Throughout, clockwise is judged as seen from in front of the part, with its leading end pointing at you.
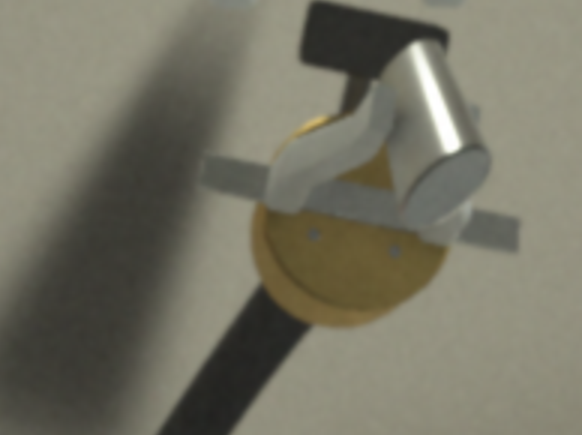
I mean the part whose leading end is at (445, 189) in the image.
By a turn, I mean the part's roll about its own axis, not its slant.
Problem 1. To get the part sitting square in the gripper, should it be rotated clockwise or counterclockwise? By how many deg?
Counterclockwise, 31°
